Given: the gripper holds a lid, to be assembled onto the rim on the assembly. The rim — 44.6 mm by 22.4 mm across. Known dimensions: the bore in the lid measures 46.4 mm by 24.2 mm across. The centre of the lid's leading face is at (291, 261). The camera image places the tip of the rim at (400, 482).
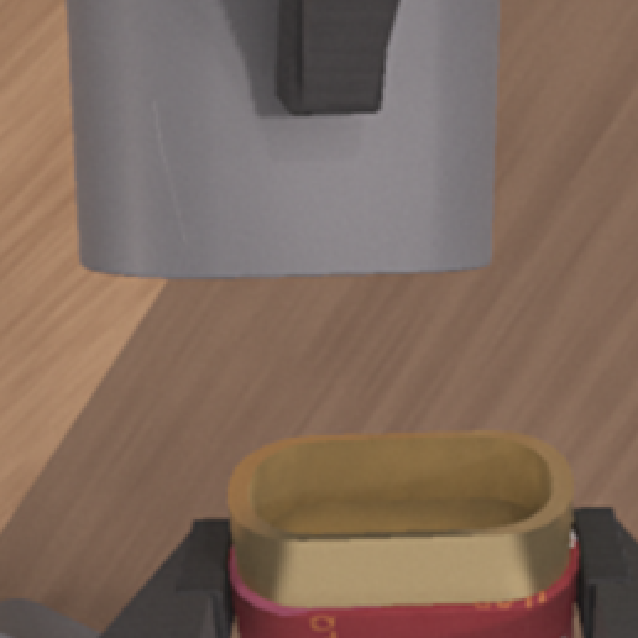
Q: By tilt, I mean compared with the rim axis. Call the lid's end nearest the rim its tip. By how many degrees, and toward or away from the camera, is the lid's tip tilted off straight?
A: 21 degrees, toward the camera.

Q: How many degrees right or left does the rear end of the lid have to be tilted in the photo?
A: 4° left.

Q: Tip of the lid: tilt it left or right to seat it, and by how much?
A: Right by 4°

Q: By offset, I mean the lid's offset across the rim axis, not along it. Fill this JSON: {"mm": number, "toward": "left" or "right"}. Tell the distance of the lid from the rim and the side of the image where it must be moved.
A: {"mm": 11.9, "toward": "right"}

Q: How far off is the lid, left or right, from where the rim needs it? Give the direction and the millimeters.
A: 11.9 mm left

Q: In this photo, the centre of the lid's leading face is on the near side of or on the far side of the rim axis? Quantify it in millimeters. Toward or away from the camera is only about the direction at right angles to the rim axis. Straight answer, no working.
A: Far side, 12.4 mm

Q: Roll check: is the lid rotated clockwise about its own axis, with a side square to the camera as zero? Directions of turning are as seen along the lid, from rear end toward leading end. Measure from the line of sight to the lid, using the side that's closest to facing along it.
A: No

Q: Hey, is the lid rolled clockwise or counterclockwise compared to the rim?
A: Counterclockwise
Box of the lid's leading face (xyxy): [79, 247, 490, 279]
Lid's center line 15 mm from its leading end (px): (290, 137)
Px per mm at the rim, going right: 7.7
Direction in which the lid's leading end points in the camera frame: [-0.02, 0.96, 0.26]
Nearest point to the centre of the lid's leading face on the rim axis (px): (393, 305)
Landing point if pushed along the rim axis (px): (307, 434)
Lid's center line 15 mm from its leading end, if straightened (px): (280, 147)
